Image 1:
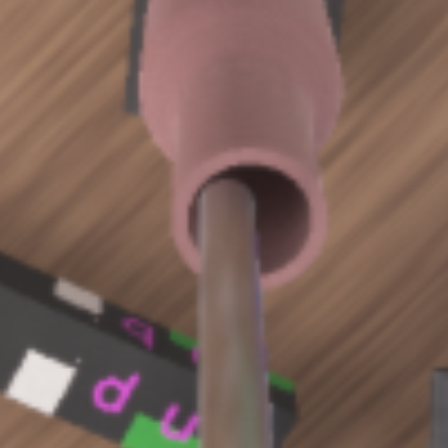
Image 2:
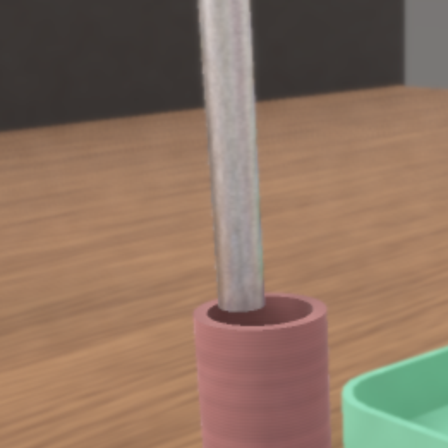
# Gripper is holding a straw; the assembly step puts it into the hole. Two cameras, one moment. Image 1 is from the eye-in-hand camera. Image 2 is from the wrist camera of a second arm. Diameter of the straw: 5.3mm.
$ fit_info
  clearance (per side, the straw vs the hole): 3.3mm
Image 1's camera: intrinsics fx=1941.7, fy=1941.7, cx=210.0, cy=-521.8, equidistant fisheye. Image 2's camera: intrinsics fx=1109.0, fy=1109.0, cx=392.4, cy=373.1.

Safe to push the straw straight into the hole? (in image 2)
Yes. It's lined up and straight, so guide it straight in.
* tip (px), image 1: (226, 204)
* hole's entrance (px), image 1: (249, 220)
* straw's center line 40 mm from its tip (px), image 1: (233, 386)
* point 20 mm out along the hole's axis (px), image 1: (255, 303)
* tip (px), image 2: (241, 305)
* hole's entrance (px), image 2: (260, 310)
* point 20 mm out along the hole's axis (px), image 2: (250, 128)
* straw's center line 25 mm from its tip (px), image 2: (228, 76)
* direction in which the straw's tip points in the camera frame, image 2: [0.01, 0.94, 0.34]
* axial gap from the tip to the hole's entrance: 0.1 mm
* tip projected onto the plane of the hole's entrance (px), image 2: (241, 306)
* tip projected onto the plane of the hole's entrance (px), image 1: (226, 204)
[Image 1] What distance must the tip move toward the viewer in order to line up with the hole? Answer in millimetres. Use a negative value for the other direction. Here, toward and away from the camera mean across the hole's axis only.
-1.9
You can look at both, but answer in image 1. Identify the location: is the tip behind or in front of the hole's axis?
in front
